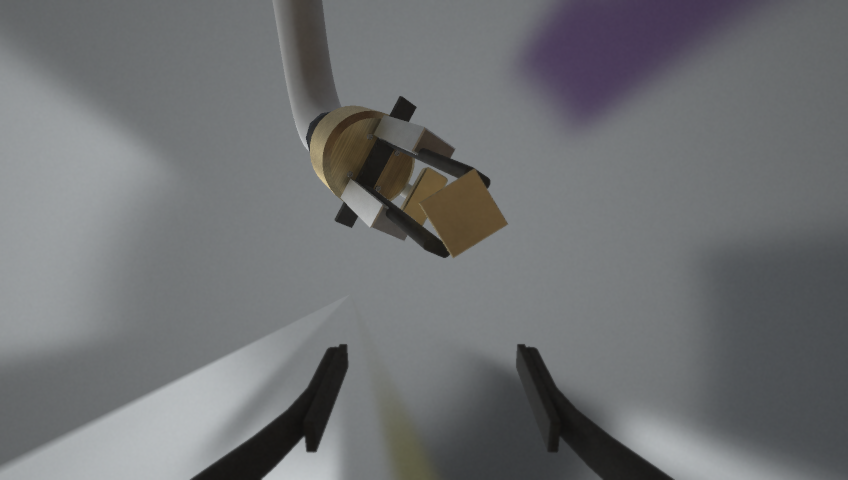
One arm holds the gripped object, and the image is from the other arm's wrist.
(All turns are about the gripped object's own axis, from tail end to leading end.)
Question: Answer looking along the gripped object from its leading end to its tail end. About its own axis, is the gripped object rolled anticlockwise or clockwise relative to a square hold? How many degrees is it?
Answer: Clockwise, 29°
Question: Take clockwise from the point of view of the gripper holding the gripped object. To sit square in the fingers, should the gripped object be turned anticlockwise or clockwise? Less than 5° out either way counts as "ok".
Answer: Clockwise
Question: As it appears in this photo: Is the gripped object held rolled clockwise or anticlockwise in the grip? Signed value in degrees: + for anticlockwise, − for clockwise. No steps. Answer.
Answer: -29
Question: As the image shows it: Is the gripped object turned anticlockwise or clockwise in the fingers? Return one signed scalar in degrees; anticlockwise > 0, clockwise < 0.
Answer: -29
